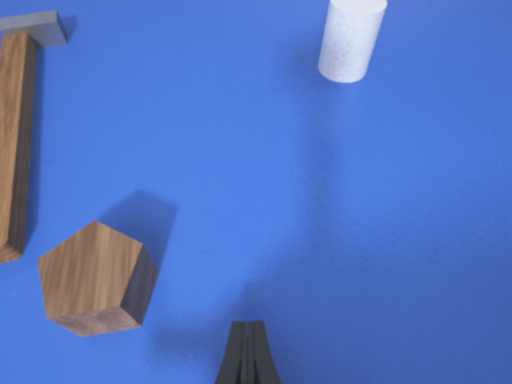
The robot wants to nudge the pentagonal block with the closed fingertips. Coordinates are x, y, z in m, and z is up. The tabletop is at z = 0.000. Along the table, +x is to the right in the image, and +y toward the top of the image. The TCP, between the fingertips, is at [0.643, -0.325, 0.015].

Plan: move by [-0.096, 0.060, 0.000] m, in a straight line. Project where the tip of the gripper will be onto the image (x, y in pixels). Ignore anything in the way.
[70, 217]

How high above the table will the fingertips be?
0.015 m

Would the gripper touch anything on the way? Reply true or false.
true

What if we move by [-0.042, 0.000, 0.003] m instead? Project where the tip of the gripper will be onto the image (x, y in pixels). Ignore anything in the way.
[149, 334]
